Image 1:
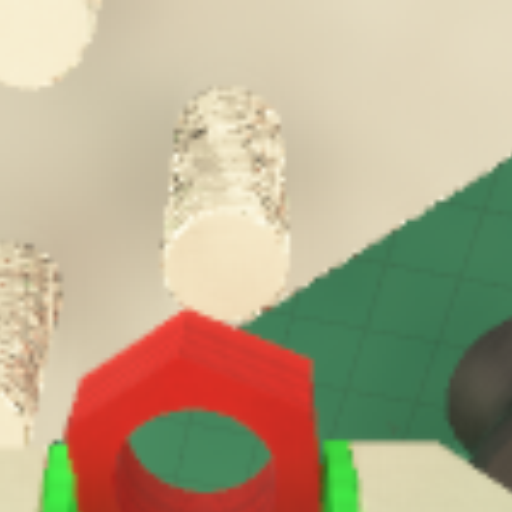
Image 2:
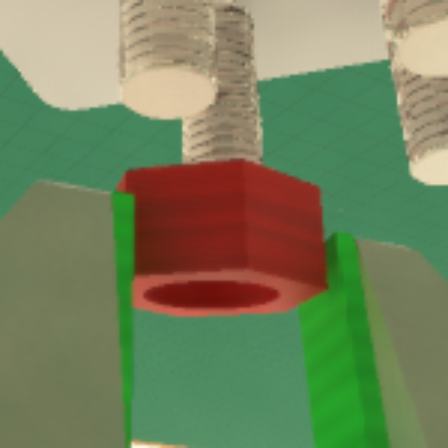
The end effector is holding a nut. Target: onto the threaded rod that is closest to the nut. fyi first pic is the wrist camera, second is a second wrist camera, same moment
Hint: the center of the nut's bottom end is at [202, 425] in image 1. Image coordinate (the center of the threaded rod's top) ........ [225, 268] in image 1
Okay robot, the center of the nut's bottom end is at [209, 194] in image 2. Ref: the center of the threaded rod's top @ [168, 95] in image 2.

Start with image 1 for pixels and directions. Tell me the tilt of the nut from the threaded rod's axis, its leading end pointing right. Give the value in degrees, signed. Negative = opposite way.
2
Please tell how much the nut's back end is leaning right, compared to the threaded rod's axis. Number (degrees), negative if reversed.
-2
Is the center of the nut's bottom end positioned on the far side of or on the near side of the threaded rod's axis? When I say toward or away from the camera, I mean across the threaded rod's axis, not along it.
far side
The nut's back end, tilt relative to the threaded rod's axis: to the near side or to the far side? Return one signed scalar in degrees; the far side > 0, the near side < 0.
-7
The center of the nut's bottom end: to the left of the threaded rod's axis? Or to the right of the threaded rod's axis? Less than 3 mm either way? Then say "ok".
ok
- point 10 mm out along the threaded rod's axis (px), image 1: [224, 334]
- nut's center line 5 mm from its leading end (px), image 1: [198, 458]
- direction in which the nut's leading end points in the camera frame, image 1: [0.07, -0.45, 0.89]
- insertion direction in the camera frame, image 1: [0.03, -0.56, 0.83]
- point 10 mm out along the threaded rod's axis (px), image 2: [168, 188]
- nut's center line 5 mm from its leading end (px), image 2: [210, 252]
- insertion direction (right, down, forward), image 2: [0.01, -0.84, 0.54]
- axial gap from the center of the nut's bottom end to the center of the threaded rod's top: 13 mm
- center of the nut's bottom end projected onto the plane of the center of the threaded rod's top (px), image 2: [204, 66]
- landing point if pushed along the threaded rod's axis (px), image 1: [206, 333]
